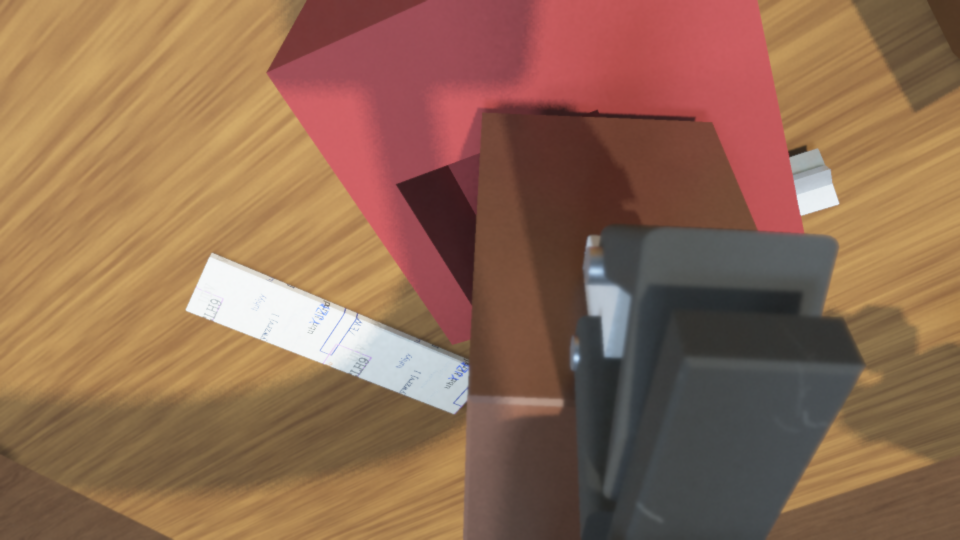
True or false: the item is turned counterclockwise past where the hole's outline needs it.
False
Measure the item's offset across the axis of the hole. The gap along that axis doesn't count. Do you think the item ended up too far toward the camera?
Yes
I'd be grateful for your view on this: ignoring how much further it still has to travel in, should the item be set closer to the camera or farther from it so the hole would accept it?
farther
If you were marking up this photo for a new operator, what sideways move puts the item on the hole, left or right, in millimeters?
Left, 12 mm
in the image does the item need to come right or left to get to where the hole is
left
